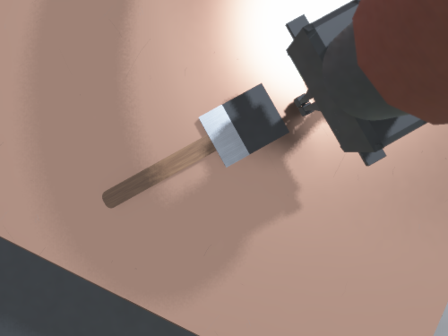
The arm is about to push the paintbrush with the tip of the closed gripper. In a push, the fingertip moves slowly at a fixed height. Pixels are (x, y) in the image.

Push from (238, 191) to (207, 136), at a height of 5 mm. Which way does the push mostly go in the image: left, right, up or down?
up

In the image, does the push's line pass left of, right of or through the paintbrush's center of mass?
Through it

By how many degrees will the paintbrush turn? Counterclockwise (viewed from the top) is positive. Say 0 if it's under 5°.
0
